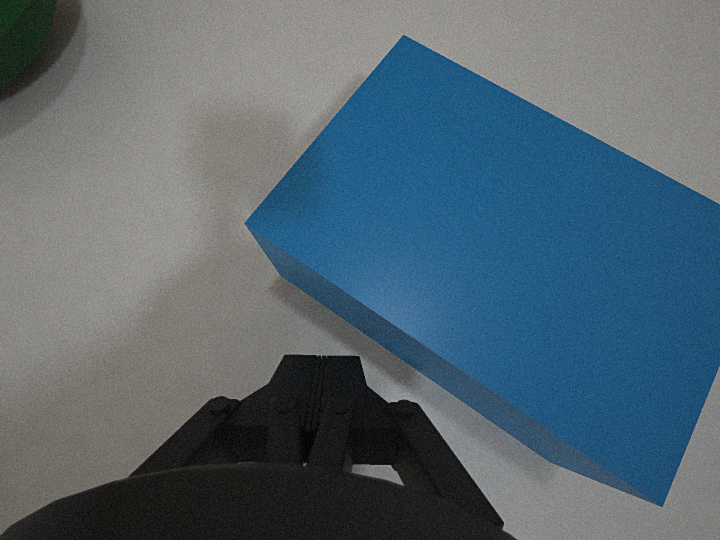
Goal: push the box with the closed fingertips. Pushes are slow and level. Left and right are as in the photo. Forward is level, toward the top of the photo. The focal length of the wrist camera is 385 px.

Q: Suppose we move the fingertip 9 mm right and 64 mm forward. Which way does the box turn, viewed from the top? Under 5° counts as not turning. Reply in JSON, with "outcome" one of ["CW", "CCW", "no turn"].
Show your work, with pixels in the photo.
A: The push goes from [322, 371] to [354, 176].
In the photo, it goes mostly up.
The center of mass is at [480, 258]. Projected to the push's height, it's at [486, 251].
The push's line passes left of the center of mass.
Pushing up, left of the center of mass, turns it clockwise.
Answer: {"outcome": "CW"}

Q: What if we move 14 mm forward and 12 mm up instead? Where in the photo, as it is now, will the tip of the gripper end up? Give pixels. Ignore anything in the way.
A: [319, 317]

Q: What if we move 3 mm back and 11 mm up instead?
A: [318, 380]

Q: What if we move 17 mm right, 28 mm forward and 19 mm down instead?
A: [376, 293]
